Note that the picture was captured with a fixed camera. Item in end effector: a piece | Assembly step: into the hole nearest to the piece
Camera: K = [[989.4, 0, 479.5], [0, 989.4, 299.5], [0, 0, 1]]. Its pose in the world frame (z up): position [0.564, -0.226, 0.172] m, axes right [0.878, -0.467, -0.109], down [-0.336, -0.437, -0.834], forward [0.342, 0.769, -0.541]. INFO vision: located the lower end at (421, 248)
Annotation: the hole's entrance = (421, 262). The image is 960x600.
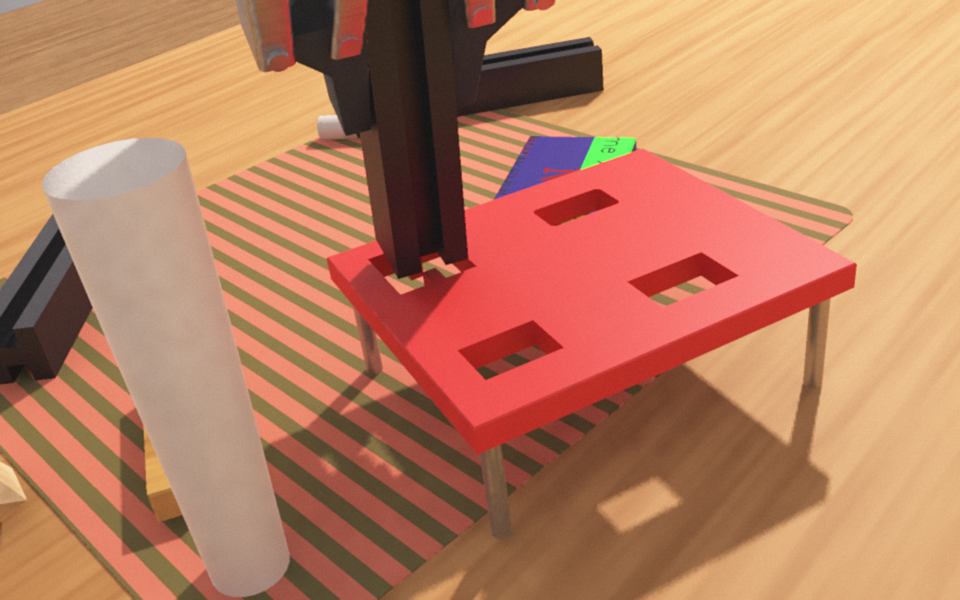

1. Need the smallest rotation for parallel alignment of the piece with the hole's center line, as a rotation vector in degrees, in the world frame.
[-7, 0, 0]
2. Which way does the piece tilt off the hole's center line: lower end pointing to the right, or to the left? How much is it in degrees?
Left, 2 deg
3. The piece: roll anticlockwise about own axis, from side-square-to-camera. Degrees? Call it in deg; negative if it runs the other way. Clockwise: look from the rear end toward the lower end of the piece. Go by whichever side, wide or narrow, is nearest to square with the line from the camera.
16
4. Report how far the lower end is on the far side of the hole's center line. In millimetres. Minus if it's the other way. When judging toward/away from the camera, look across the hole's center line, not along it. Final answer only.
1
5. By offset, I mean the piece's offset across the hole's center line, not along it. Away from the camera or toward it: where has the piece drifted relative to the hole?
Away from it
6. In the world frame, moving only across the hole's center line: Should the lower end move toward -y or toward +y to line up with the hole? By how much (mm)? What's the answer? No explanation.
-y, 1 mm
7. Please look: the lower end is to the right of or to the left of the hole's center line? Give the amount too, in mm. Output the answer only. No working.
Right, 1 mm
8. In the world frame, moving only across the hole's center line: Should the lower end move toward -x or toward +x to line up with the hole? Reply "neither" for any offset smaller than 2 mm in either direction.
neither
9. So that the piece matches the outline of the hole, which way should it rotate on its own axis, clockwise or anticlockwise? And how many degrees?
Anticlockwise, 6 deg
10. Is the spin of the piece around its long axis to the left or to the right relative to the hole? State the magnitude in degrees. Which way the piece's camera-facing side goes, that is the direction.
Left, 6 deg
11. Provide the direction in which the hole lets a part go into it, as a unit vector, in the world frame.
[0.00, 0.00, -1.00]
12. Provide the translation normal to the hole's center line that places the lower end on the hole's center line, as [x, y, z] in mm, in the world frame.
[-0.9, -0.7, 0.0]
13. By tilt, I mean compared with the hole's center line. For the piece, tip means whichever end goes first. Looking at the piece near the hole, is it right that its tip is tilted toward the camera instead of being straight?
No
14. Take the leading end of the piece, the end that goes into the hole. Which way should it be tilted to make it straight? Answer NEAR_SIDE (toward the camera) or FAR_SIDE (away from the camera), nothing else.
NEAR_SIDE
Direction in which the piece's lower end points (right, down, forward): [0.06, 0.77, 0.63]
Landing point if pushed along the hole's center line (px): (423, 260)
